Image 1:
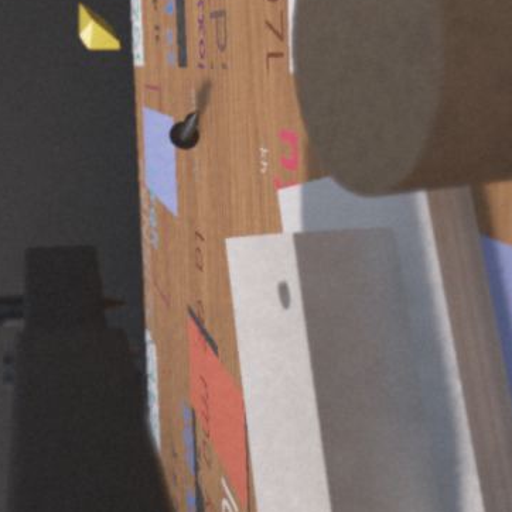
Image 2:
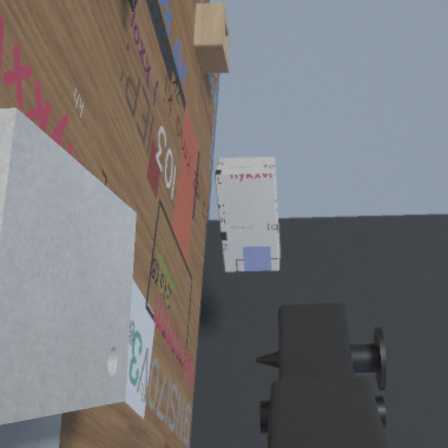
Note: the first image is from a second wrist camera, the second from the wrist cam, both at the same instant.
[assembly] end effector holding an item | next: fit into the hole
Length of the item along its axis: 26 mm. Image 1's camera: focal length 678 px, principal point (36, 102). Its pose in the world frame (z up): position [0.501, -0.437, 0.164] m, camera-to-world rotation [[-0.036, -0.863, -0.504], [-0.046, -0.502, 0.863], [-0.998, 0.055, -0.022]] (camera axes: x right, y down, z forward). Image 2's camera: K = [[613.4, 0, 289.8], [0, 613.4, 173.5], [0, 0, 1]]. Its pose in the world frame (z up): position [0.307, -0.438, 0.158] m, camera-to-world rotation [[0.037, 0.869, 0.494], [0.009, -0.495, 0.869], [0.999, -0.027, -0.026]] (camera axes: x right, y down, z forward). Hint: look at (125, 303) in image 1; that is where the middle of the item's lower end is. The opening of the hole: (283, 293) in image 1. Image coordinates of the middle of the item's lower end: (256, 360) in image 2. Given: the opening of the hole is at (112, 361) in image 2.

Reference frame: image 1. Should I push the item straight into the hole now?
Yes. It's lined up and straight, so slide it straight in.
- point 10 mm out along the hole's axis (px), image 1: (231, 296)
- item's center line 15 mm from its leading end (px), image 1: (46, 307)
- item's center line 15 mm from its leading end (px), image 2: (328, 358)
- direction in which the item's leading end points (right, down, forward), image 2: [-1.00, 0.03, 0.02]
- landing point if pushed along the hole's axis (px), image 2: (112, 362)
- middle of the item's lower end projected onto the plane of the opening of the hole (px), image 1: (284, 293)
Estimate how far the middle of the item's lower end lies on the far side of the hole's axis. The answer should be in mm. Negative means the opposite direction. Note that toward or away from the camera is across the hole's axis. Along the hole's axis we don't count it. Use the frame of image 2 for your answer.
0
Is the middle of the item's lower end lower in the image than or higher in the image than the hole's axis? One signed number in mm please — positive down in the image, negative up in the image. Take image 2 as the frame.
0
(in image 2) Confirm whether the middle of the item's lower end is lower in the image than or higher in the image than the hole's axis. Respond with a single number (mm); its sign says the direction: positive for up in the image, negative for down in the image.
0
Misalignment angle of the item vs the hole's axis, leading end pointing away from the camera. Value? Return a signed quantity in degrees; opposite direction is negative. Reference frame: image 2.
0
